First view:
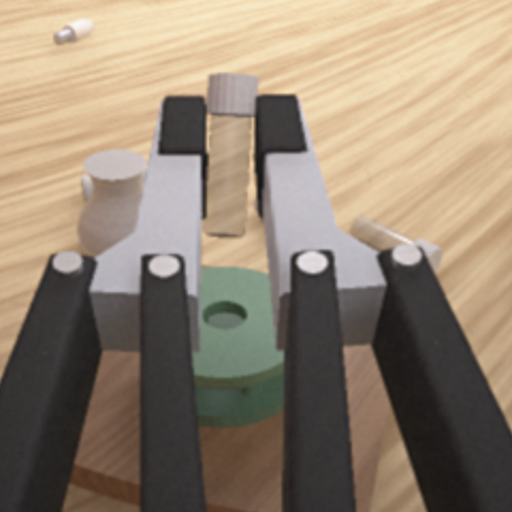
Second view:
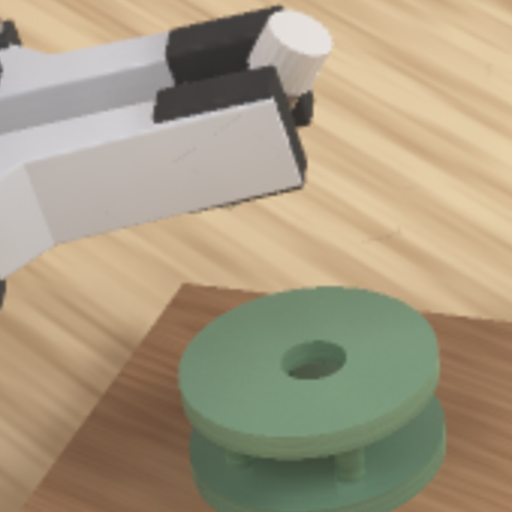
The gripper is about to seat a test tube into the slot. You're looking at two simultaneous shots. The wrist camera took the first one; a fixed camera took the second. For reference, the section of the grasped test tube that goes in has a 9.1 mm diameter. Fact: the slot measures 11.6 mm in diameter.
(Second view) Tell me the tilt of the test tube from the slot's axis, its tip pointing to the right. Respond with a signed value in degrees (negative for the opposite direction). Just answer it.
-28
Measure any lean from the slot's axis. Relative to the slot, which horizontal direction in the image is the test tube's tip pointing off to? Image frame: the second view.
Left
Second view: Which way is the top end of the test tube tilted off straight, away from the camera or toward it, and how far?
Toward the camera, 9 degrees
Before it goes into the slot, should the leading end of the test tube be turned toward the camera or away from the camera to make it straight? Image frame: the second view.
toward
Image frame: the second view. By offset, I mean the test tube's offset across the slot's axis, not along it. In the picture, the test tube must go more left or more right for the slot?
More right
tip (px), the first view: (224, 235)
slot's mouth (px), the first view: (224, 314)
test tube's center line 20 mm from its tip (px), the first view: (229, 146)
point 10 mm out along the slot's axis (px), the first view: (224, 286)
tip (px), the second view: (217, 192)
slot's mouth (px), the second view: (313, 360)
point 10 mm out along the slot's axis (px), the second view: (307, 312)
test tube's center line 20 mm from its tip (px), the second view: (263, 104)
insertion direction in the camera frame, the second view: [0.02, 0.88, 0.47]
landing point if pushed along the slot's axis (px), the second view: (239, 364)
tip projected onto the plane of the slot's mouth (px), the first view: (224, 347)
